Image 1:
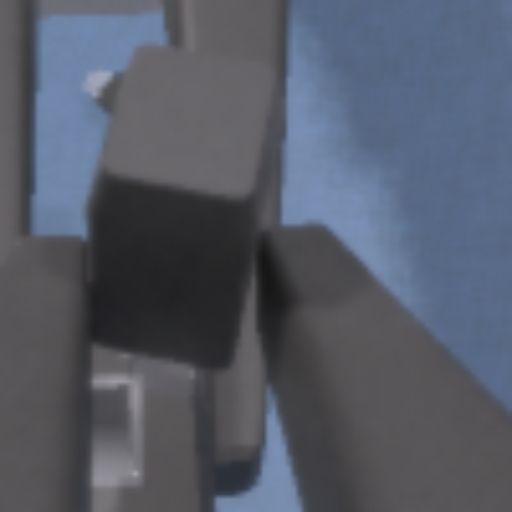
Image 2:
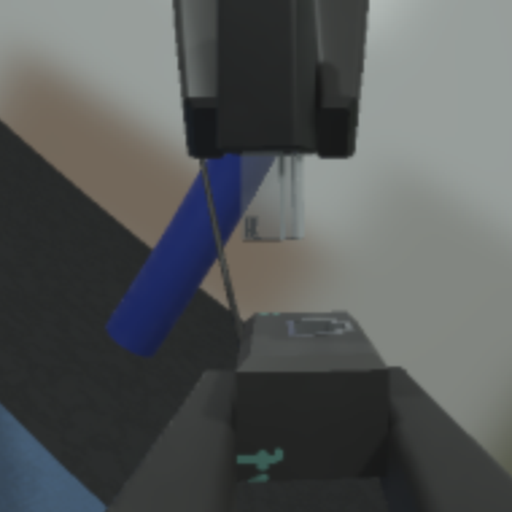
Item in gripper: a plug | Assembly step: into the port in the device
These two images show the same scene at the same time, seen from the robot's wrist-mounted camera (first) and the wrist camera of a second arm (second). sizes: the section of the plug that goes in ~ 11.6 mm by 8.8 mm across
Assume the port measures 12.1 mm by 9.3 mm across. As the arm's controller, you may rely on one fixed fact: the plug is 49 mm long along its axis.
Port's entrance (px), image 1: [102, 431]
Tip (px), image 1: [170, 346]
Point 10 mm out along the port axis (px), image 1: [101, 403]
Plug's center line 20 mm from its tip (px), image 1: [177, 272]
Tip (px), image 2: [270, 239]
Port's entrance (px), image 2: [313, 327]
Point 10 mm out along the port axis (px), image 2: [313, 272]
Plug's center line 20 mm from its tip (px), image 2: [268, 124]
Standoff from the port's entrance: 16 mm
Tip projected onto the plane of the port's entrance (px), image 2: [270, 332]
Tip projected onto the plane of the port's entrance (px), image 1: [166, 396]
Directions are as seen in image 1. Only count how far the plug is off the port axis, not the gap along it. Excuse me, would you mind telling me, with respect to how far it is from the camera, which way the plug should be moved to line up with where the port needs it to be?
Nearer the camera
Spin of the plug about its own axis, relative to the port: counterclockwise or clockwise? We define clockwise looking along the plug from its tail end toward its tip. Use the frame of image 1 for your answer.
Clockwise
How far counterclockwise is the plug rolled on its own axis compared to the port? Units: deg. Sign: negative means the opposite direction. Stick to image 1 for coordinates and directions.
-15
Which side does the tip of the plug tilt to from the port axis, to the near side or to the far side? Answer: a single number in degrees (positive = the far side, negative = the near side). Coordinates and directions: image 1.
1
